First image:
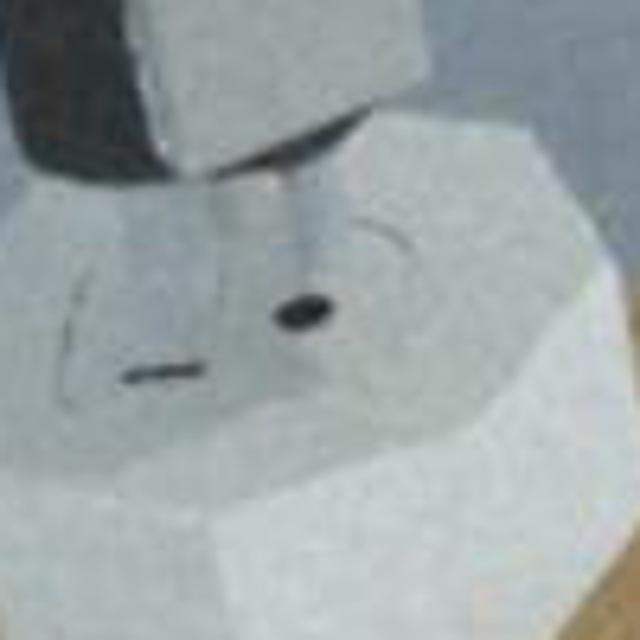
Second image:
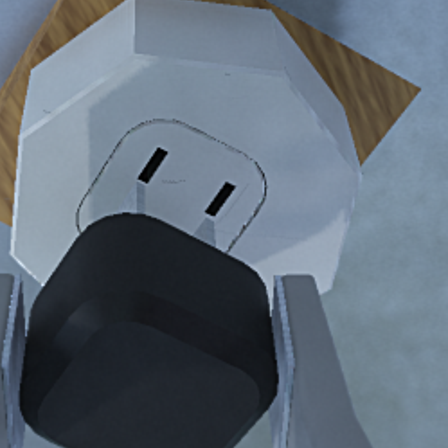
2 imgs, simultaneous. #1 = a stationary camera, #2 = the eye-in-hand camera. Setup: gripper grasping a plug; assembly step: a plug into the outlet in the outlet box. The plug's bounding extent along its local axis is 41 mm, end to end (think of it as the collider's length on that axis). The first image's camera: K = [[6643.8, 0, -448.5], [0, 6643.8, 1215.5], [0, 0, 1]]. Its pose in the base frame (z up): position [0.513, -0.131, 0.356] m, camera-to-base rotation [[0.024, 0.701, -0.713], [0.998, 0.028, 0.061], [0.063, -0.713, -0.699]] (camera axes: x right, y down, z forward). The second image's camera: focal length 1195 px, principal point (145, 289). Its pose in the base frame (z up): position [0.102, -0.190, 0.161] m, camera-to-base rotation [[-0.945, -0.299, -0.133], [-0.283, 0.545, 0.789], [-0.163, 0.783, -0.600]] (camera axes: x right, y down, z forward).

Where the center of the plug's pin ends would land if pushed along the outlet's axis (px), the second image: (148, 215)
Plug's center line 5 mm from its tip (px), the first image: (244, 213)
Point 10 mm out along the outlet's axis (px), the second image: (171, 240)
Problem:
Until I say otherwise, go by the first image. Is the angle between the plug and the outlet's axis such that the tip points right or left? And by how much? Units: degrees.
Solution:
0 degrees
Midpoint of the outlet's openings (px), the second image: (170, 206)
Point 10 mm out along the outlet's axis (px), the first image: (209, 219)
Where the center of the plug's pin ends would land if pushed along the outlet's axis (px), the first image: (272, 331)
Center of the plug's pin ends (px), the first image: (256, 264)
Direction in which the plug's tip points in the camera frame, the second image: [0.00, -0.59, 0.81]
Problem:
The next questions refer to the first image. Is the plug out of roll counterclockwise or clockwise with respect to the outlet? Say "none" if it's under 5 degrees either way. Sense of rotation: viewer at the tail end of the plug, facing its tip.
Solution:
none
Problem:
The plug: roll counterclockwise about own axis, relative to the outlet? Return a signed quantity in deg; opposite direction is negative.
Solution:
-1
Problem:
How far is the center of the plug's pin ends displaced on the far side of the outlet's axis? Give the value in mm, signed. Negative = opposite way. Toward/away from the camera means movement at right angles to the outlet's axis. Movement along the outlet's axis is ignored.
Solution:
-2.9
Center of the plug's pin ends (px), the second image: (148, 238)
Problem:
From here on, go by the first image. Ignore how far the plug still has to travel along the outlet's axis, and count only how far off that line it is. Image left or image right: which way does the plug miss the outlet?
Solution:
Image right
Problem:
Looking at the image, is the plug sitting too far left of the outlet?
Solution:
No
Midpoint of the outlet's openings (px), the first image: (233, 320)
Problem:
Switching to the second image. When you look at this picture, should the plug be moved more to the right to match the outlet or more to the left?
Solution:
right
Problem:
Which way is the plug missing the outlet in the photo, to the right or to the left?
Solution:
It's missing it to the left.
